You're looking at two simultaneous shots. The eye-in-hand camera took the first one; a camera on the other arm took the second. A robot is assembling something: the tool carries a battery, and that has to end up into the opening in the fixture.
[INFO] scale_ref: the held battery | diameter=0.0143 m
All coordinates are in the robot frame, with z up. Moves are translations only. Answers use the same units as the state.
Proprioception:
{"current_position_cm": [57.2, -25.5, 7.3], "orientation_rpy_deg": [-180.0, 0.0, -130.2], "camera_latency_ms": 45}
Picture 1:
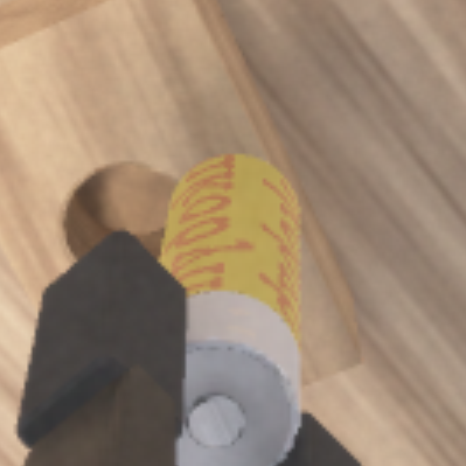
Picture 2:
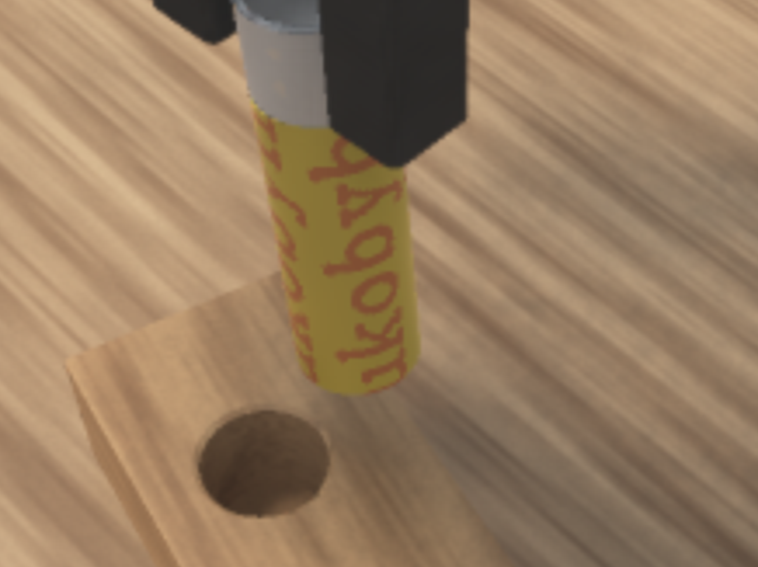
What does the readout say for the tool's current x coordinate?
57.2
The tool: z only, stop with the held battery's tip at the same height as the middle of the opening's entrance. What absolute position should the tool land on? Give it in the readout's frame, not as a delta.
[57.2, -25.5, 6.2]
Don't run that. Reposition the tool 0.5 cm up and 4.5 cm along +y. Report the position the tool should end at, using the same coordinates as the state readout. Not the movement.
[57.2, -21.0, 7.8]
